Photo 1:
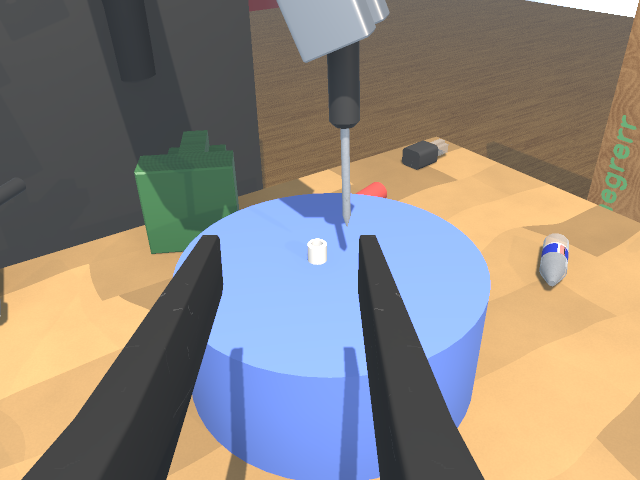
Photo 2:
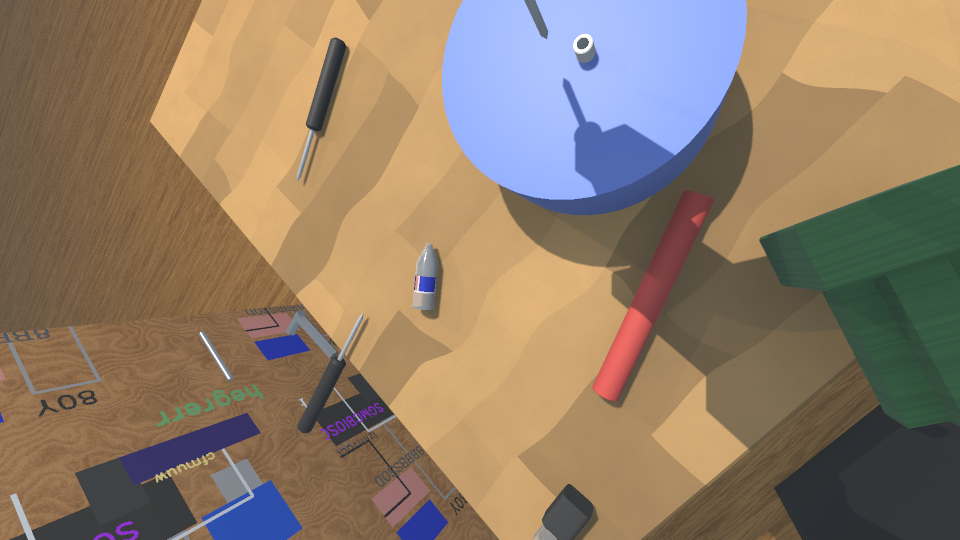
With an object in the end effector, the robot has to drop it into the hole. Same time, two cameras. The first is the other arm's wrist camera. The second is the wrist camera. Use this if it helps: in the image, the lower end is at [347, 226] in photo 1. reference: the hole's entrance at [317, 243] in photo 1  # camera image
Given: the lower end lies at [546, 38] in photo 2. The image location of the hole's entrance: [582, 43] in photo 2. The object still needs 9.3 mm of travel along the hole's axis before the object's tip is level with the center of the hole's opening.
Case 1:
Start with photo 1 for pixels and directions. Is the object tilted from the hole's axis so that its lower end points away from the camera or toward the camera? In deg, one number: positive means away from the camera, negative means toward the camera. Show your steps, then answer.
If it were straight, the object would be seen about 59° from end-on
It's seen about 65° from end-on
Its top leans 65 - 59 = 6° away from the camera, so its lower end points toward the camera
Answer: -6
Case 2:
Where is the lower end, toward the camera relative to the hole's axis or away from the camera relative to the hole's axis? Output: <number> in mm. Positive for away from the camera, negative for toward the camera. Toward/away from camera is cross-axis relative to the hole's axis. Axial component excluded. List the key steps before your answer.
Photo 1: lower end at [347, 226], hole at [317, 243]
Photo 2: lower end at [546, 38], hole at [582, 43]
Let g be the gap along the axis, d the offset away from photo 1's camera, and s the offset to the right in photo 1
s ≈ 11.7 mm
In photo 1 it looks 6.1 mm out along the axis: 0.85 g + 0.53 d - 0.02 s = 6.1
In photo 2 it looks 7.5 mm out along the axis: 0.5 g - 0.86 d + 0.02 s = 7.5
Solving: g = 9.3 mm, d = -3.0 mm
Answer: -3.0
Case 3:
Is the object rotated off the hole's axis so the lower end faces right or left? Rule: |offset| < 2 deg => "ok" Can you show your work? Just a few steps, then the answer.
Lower end at [347, 226]
50 mm back along its center line: [344, 94]
If it were straight, that would be at [348, 98]
The difference has a component of 3.7 px left
At about 2.95 px/mm, that's 3.7 / 2.95 = 1.3 mm
Its top leans asin(1.3 / 50) = 1° that way, so its lower end points right
Answer: ok
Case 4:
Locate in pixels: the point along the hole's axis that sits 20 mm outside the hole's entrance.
[315, 198]
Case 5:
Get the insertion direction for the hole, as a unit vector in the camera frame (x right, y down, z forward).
[0.02, 0.85, 0.53]
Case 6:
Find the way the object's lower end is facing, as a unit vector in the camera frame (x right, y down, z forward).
[0.04, 0.90, 0.44]
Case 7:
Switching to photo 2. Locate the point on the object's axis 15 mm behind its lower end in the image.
[537, 18]
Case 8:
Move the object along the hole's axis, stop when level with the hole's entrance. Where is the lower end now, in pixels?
[552, 50]
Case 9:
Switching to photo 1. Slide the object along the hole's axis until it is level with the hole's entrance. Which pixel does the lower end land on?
[346, 247]
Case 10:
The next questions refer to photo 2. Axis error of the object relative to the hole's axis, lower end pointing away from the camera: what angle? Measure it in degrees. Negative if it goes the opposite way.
+6
